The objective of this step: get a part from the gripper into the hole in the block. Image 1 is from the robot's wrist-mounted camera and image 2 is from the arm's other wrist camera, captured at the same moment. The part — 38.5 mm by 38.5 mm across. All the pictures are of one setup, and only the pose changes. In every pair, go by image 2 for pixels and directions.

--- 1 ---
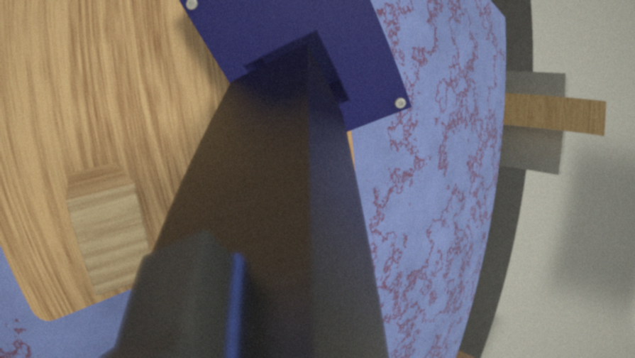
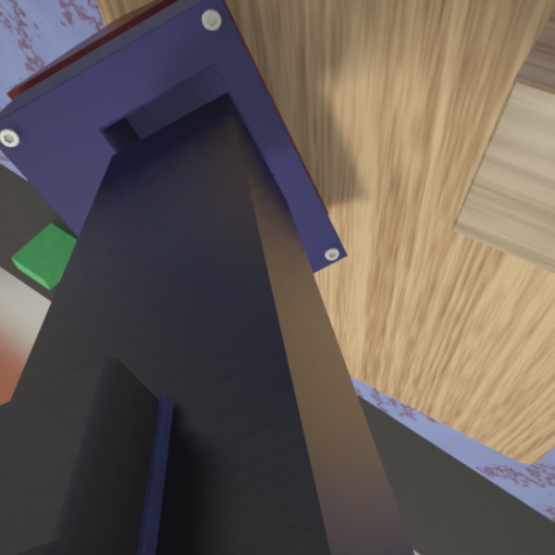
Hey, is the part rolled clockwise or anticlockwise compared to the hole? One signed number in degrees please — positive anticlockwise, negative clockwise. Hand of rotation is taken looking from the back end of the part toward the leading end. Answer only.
0

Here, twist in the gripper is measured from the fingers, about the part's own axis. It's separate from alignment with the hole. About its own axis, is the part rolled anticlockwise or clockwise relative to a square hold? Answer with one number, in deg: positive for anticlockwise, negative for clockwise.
0

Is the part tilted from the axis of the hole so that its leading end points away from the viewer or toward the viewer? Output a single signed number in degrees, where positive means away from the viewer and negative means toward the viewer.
1

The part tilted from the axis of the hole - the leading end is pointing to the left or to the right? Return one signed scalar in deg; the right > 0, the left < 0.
3

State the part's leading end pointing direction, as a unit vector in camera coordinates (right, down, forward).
[-0.15, -0.54, 0.83]

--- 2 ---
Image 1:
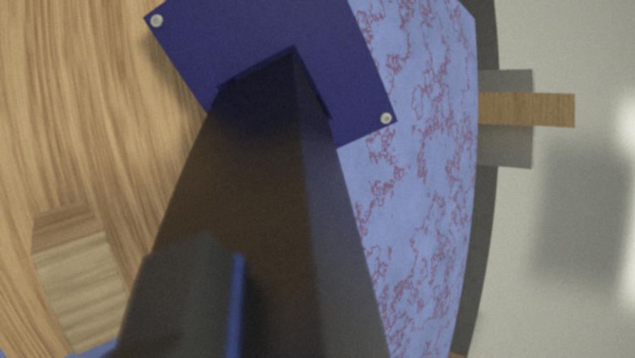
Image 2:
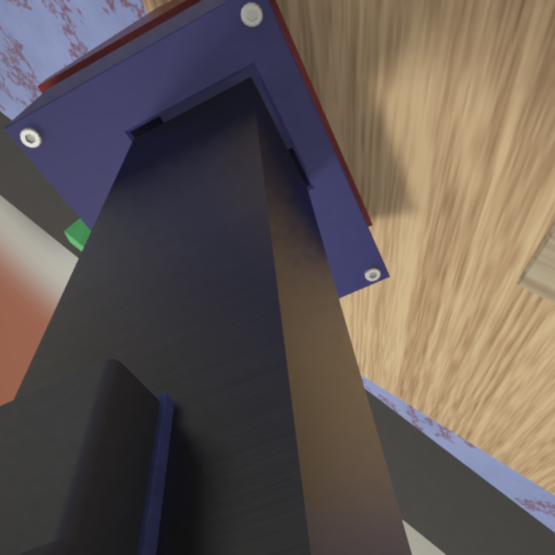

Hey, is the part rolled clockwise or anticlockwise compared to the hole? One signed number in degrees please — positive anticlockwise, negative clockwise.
0

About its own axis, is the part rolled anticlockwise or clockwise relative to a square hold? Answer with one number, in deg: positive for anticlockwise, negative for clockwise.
0

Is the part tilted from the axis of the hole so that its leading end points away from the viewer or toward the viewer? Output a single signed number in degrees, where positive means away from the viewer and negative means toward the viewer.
0

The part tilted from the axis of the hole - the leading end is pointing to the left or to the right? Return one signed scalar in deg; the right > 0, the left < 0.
0

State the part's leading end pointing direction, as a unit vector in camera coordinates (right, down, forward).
[-0.09, -0.58, 0.81]

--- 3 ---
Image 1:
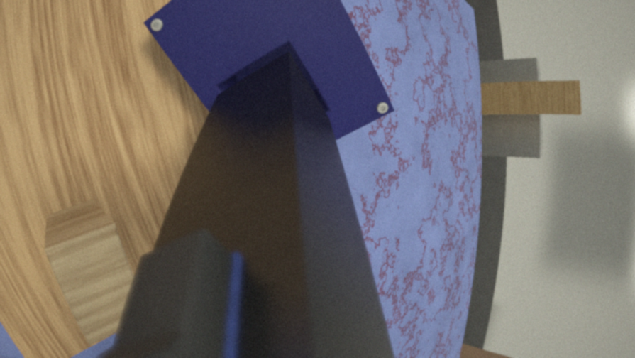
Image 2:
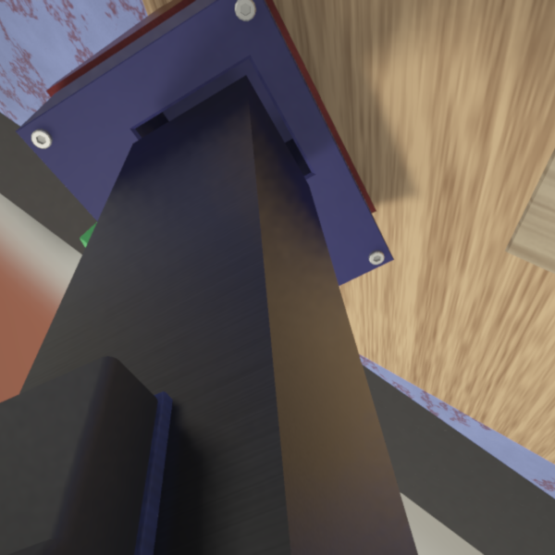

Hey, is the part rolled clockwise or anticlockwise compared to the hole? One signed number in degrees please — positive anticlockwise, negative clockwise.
0

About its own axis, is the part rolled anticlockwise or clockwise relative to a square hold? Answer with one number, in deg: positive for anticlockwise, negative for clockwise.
3

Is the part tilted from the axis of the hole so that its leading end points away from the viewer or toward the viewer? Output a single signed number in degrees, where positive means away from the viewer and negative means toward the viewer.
0

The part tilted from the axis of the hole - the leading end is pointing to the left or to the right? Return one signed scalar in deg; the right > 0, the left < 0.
0

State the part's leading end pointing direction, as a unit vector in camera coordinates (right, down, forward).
[-0.09, -0.58, 0.81]

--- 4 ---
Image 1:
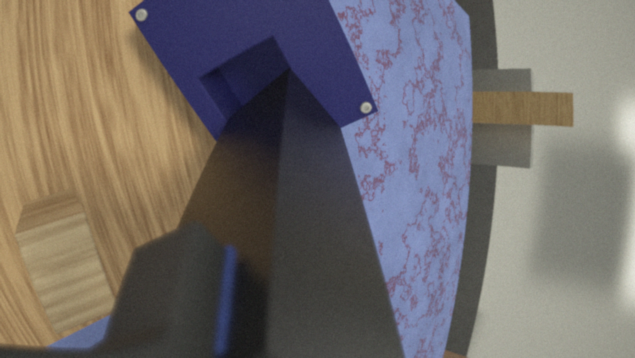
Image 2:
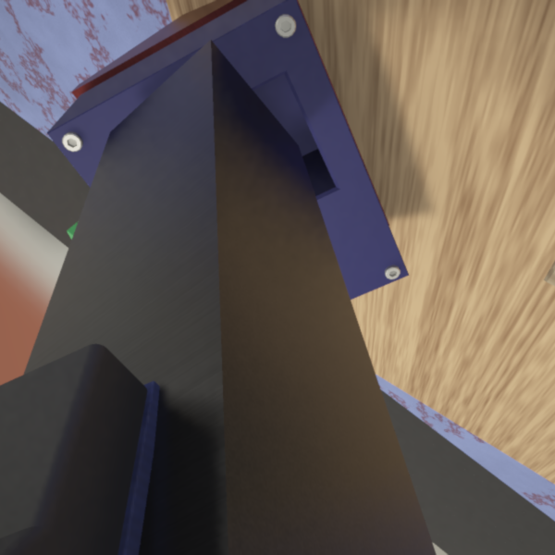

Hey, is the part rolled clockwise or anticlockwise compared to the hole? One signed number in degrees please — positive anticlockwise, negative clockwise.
12

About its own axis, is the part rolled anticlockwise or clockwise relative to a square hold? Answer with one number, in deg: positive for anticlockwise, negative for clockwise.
12

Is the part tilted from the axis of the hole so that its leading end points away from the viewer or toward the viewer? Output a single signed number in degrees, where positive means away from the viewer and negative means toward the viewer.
-4

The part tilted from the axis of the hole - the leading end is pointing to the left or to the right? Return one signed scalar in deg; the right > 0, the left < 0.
-2

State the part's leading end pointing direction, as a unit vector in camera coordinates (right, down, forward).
[-0.13, -0.63, 0.76]

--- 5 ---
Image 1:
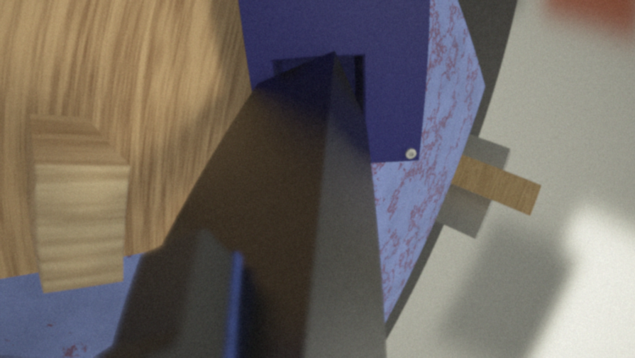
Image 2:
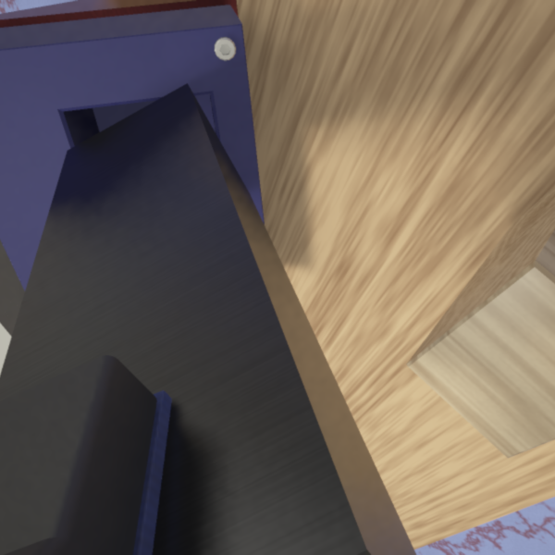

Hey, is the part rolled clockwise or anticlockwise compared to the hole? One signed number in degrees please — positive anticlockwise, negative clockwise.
20

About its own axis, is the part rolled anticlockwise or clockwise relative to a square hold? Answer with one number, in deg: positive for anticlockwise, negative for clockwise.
-1

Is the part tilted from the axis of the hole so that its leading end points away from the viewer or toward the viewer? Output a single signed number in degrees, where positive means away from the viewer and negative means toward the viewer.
2

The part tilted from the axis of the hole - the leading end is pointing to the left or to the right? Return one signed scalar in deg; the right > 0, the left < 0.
-4

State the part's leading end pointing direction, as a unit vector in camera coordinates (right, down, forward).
[-0.25, -0.55, 0.80]

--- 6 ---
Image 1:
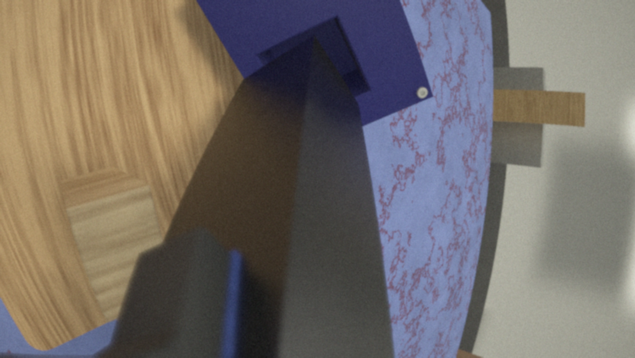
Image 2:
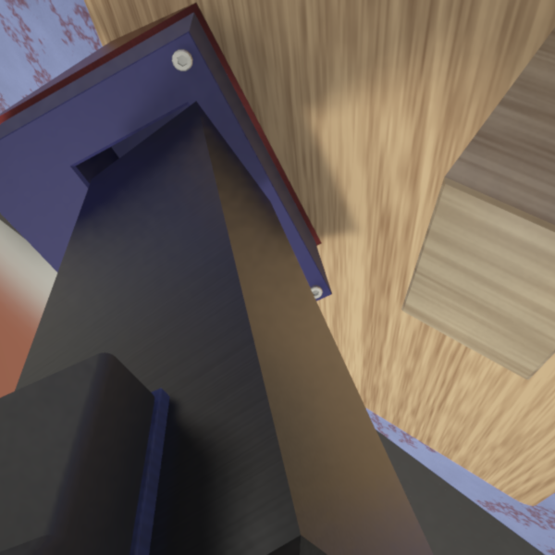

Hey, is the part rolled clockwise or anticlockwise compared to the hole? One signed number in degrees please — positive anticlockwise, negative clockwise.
7

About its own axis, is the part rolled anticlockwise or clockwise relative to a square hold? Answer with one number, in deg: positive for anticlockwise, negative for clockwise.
7

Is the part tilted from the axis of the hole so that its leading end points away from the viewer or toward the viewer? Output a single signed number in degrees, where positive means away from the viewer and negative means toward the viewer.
4

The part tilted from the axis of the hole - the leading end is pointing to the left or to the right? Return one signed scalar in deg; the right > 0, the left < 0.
-4

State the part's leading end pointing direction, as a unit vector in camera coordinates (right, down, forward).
[-0.21, -0.51, 0.84]
